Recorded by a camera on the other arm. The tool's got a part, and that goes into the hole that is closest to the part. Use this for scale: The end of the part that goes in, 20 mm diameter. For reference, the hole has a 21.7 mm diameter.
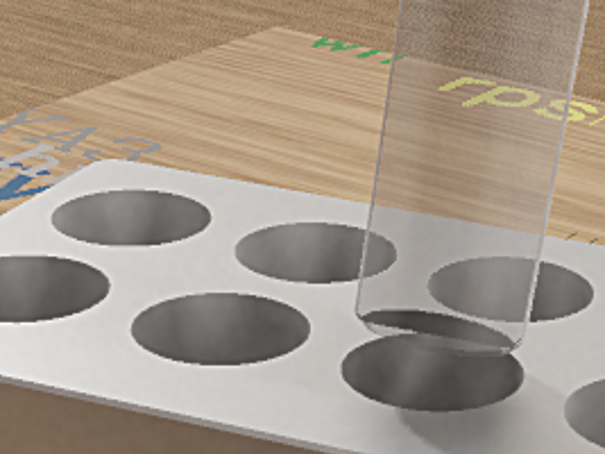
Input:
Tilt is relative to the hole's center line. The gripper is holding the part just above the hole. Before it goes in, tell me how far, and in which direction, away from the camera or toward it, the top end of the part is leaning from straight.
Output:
9 degrees, away from the camera

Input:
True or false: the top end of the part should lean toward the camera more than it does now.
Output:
True

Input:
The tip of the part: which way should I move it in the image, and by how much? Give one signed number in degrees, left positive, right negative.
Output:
-8°

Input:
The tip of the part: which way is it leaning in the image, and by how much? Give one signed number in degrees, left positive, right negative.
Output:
8°
